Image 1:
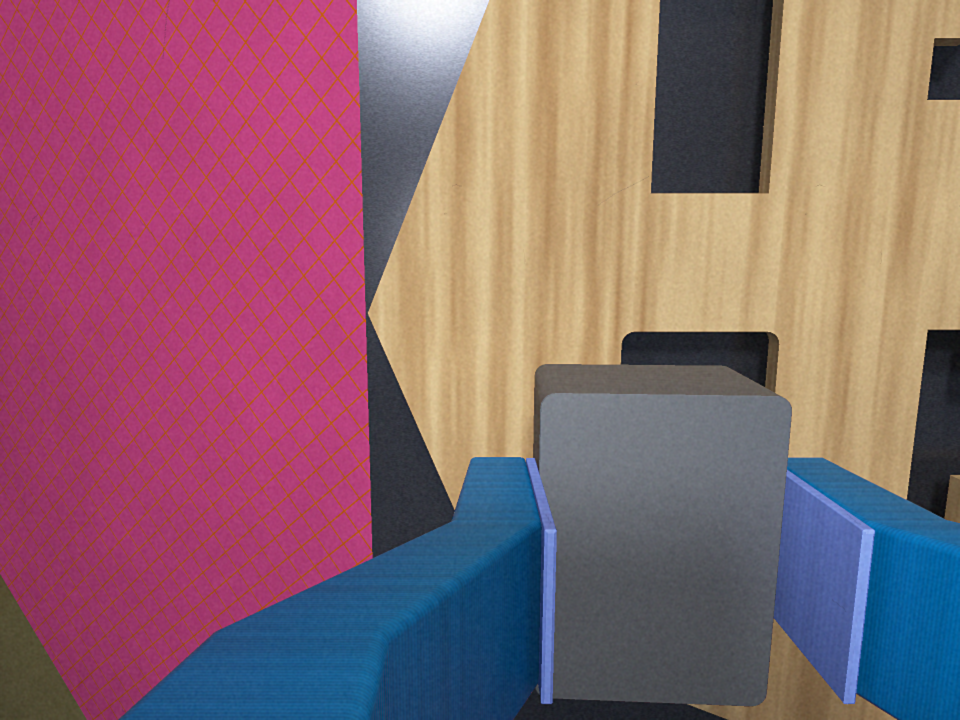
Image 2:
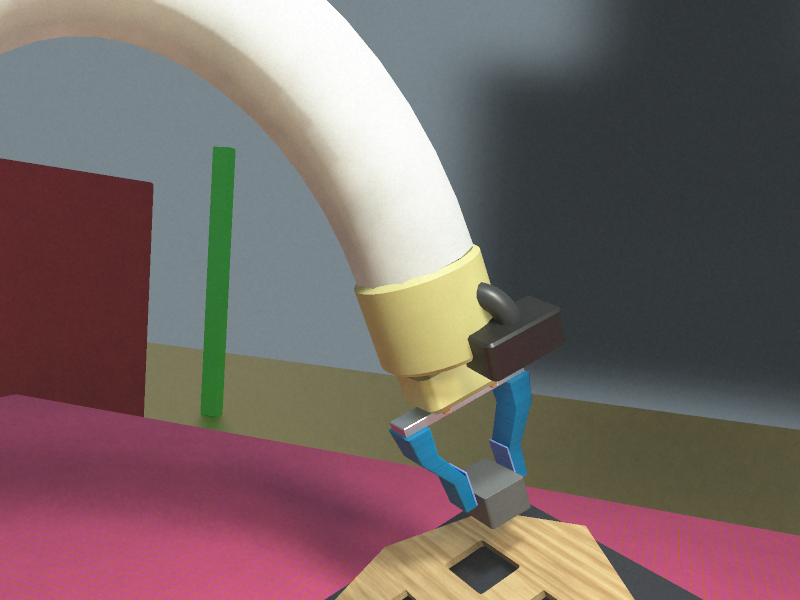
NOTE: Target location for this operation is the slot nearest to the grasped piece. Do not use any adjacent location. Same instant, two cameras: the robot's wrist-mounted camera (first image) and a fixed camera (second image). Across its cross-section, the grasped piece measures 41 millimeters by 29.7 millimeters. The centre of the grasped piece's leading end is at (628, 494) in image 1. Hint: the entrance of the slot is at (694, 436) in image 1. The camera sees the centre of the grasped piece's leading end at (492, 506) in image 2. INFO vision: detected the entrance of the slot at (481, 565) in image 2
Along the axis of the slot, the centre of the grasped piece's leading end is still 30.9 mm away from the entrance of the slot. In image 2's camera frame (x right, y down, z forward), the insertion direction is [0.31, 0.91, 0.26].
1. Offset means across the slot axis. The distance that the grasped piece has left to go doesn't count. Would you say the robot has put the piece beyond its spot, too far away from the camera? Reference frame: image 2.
Yes

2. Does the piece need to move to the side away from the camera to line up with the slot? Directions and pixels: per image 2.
No

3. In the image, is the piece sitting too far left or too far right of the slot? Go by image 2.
Right

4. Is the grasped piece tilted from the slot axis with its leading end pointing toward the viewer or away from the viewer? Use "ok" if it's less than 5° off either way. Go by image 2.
ok

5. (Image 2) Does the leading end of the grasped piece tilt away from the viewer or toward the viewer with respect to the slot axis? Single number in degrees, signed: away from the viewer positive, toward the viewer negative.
-1

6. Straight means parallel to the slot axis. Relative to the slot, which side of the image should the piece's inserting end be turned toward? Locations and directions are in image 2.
Right

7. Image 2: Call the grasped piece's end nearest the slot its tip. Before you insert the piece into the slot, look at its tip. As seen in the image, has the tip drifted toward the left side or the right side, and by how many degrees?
The left side, 3 degrees
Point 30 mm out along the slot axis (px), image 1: (758, 489)
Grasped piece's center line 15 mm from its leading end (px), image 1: (647, 535)
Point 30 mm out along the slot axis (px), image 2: (467, 525)
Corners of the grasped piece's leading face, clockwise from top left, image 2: (455, 506), (492, 485), (532, 507), (492, 530)
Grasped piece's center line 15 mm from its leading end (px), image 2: (487, 485)
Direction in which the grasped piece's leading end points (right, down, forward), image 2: [0.26, 0.94, 0.24]
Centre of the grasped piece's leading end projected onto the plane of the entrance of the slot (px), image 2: (506, 547)
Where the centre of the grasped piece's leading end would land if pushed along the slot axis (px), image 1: (592, 438)
